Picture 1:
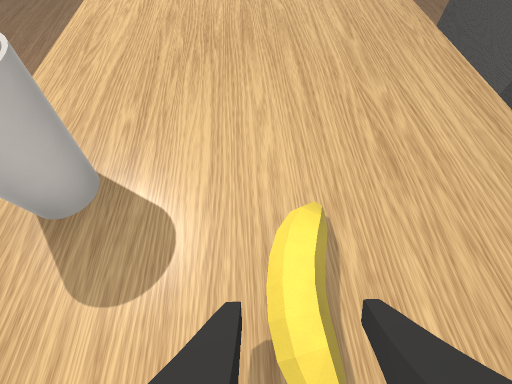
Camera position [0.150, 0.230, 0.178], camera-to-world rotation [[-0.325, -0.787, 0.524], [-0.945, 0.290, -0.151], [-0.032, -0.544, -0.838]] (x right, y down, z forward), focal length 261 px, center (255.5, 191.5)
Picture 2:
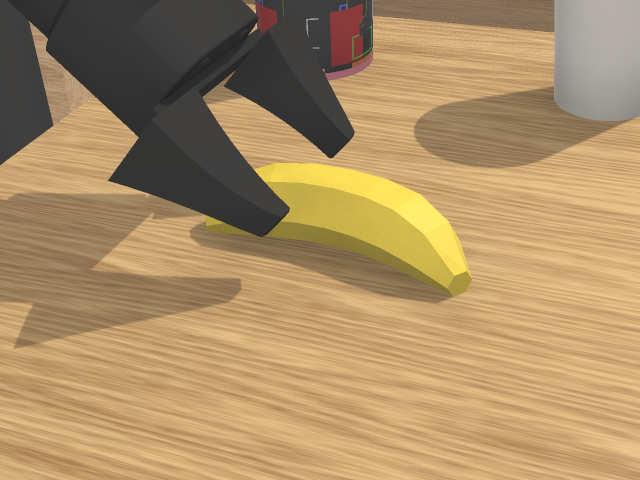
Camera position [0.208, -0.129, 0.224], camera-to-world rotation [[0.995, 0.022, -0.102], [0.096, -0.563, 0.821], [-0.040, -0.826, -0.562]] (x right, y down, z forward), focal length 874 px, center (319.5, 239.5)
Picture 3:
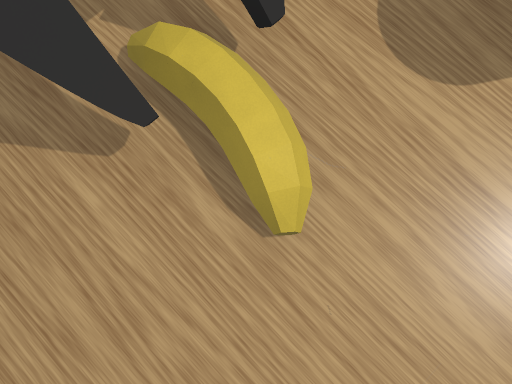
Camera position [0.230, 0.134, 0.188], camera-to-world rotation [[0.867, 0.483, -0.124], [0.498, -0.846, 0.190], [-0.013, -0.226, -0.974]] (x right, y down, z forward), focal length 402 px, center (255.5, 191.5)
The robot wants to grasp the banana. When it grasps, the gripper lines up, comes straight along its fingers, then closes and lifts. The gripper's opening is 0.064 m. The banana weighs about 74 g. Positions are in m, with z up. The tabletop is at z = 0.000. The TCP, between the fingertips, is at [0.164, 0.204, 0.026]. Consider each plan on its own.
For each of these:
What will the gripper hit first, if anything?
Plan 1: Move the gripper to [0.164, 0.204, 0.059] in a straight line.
Nothing
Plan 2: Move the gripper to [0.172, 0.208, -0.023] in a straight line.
The table
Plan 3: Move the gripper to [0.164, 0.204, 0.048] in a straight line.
Nothing
